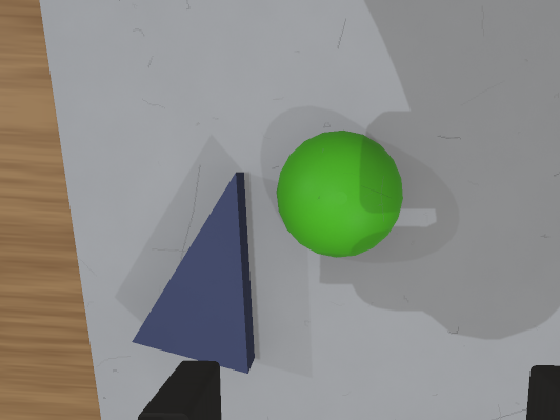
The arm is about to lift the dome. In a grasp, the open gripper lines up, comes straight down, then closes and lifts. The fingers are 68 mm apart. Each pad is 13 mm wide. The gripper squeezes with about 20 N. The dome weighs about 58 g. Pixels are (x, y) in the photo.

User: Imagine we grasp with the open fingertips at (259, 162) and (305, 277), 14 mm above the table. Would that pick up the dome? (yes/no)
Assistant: no
